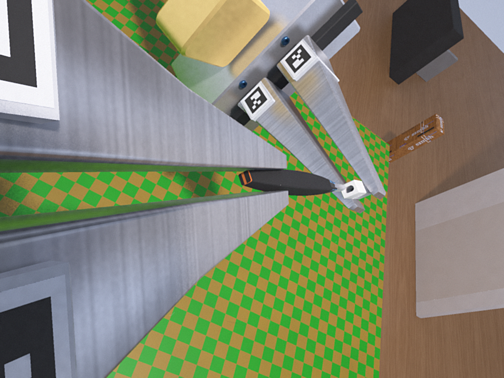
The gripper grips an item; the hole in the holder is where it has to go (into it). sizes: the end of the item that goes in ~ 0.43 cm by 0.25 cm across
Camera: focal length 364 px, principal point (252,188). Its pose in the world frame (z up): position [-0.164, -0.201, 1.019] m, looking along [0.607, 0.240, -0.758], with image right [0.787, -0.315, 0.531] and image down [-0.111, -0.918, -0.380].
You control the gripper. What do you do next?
It's lined up and straight, so slide it straight in.
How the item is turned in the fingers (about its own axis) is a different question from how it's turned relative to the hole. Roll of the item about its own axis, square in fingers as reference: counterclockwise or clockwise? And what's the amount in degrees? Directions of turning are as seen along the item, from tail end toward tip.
21 degrees counterclockwise
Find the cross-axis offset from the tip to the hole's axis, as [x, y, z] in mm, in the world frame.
[0.0, -0.1, 0.0]
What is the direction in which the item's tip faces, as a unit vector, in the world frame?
[0.93, 0.00, -0.36]
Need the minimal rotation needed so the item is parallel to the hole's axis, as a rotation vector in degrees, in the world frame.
[0, 0, 0]
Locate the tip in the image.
(341,188)
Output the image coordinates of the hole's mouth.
(348,189)
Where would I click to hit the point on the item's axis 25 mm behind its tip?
(318,185)
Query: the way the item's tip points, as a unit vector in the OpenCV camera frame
[0.54, 0.03, 0.84]
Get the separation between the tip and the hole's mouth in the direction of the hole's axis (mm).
10.6
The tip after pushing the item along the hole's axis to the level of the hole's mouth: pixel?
(348,189)
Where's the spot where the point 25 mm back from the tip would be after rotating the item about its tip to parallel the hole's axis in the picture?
(318,185)
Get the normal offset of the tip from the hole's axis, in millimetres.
0.1
